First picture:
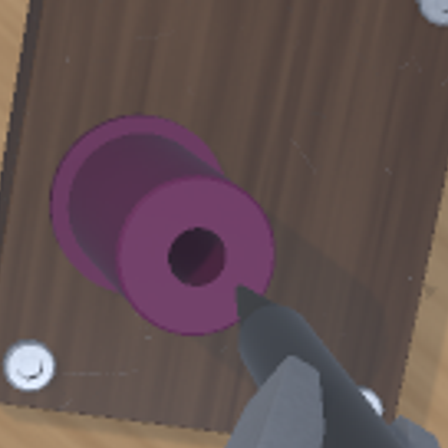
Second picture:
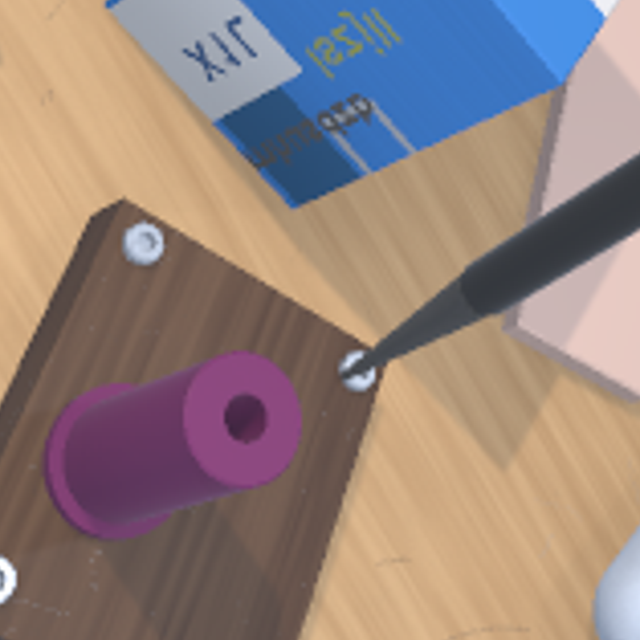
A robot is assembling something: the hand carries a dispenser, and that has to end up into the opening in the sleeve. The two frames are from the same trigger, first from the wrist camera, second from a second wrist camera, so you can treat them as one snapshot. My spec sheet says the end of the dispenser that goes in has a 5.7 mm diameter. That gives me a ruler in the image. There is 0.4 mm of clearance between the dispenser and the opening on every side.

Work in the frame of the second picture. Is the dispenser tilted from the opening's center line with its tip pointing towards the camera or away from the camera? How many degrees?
5° away
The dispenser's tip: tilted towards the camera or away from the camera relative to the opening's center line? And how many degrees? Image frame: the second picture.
5° away
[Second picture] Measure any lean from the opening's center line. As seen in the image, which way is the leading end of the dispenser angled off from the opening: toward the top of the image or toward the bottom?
bottom
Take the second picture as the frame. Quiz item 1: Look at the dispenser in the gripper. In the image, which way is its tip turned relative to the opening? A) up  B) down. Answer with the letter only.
B
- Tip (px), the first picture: [240, 290]
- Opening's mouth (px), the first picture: [197, 257]
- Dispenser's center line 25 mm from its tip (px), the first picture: [266, 329]
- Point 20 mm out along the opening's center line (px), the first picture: [239, 295]
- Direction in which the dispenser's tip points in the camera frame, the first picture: [-0.13, -0.23, 0.96]
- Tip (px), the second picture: [343, 377]
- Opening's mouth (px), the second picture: [246, 418]
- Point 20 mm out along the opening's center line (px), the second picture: [336, 387]
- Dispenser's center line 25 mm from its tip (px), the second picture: [451, 309]
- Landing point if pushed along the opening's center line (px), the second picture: [245, 410]
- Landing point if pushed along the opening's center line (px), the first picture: [194, 249]
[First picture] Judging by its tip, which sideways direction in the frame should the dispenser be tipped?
Left
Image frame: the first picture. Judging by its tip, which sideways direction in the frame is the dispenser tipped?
Right
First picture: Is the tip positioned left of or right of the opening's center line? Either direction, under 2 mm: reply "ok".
ok
